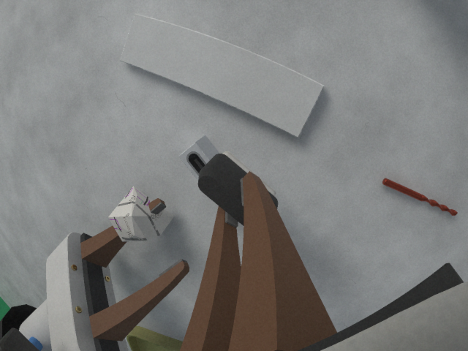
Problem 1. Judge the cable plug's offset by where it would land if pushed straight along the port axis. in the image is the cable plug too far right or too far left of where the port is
too far right
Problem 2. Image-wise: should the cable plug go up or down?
Down
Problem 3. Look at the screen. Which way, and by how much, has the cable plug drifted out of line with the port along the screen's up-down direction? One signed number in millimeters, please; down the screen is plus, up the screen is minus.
-6 mm
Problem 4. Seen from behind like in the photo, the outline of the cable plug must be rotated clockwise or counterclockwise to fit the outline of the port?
clockwise
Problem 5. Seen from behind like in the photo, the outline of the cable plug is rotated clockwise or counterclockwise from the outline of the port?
counterclockwise
